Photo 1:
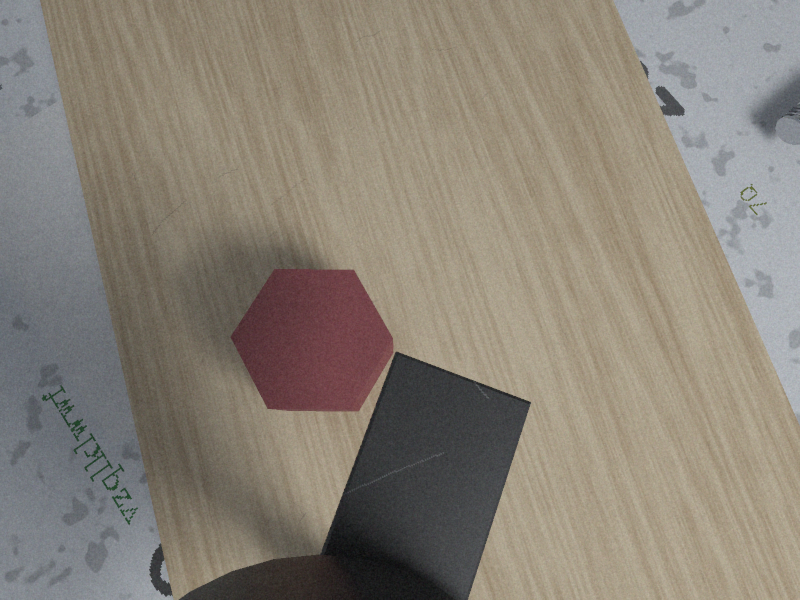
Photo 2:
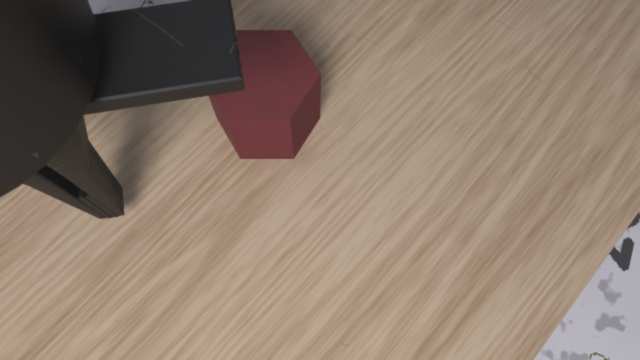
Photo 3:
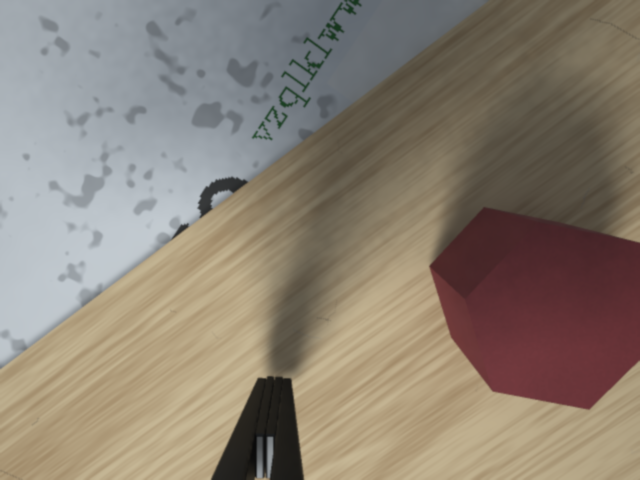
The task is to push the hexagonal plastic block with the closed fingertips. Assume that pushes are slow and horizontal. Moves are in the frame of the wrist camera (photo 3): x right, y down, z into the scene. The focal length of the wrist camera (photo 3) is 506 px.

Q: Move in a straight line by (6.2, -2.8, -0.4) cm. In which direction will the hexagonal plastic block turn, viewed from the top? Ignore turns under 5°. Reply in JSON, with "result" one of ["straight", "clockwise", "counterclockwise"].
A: {"result": "straight"}

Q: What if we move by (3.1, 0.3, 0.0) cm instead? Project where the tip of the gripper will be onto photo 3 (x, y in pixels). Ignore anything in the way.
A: (384, 405)
